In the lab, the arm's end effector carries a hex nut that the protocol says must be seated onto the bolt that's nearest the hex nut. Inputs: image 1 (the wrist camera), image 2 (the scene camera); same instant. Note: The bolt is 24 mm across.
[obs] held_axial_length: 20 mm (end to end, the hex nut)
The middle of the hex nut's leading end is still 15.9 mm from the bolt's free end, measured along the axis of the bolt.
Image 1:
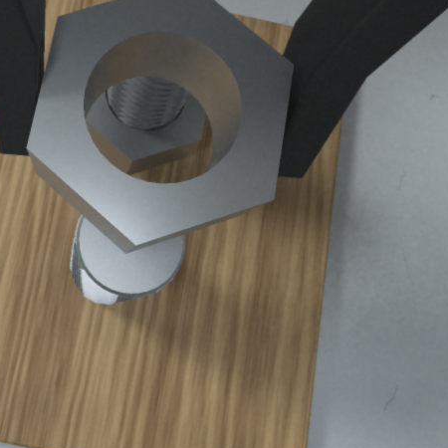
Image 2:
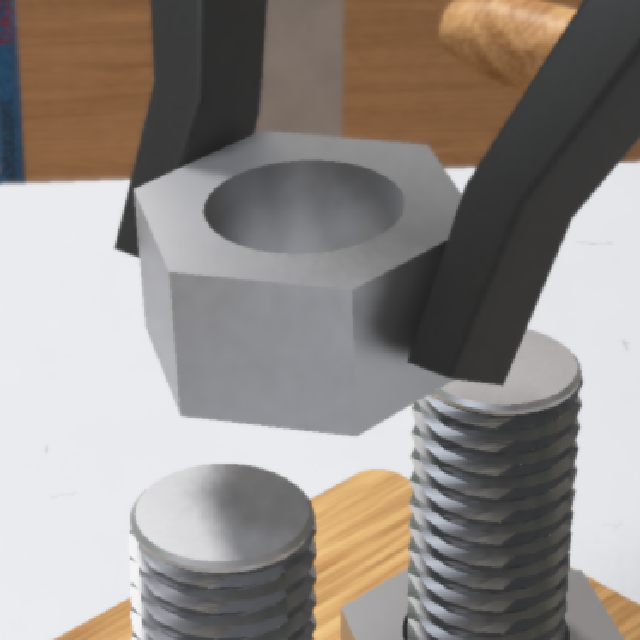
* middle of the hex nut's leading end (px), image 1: (148, 138)
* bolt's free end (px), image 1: (131, 240)
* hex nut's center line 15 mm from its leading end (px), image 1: (158, 115)
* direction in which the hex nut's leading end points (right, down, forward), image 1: [-0.02, 0.20, 0.98]
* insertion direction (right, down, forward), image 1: [-0.05, 0.24, 0.97]
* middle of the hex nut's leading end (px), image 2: (311, 346)
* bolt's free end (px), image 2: (222, 510)
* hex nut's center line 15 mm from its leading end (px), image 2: (306, 243)
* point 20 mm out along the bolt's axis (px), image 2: (220, 373)
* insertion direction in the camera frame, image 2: [-0.01, 0.88, 0.47]
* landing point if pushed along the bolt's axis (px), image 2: (310, 452)
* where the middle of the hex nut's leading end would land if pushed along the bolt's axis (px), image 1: (137, 159)
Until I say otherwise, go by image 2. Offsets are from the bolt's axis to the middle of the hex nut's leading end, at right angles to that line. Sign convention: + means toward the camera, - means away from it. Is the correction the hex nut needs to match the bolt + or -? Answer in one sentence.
The correction is +.
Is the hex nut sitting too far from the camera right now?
Yes
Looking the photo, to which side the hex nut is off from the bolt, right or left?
Right
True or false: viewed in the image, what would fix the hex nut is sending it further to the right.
False
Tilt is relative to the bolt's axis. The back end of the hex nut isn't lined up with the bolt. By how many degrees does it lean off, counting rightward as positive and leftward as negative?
-3°
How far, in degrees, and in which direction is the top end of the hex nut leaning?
3° to the left
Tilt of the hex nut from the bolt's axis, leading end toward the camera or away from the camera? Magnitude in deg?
away, 1°
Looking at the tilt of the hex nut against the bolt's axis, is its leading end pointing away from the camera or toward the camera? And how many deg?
away, 1°
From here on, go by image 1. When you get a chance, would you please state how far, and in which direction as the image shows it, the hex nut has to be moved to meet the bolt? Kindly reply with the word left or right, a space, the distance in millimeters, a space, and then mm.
left 2 mm
